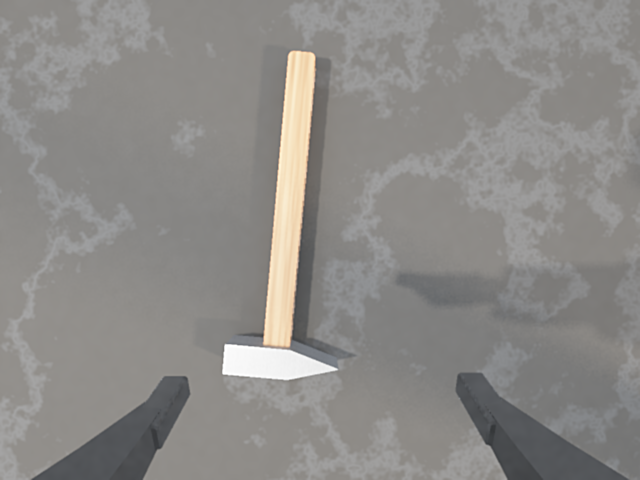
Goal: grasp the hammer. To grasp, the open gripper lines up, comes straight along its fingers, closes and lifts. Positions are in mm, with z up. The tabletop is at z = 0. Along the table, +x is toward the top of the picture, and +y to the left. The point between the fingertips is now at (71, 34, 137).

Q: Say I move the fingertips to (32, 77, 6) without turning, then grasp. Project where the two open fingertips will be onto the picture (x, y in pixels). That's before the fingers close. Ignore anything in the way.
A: (207, 351) and (327, 350)

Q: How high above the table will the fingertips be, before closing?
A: 6 mm

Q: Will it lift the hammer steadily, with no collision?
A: No

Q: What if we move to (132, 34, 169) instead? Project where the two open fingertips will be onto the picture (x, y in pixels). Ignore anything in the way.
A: (130, 206) and (517, 201)

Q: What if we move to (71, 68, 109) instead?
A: (141, 354) and (353, 352)

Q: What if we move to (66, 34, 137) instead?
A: (189, 399) and (455, 396)

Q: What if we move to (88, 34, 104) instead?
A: (219, 314) and (424, 311)

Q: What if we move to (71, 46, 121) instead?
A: (178, 366) and (411, 363)

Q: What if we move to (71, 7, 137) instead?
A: (268, 385) and (534, 382)

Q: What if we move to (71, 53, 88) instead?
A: (193, 338) and (376, 335)
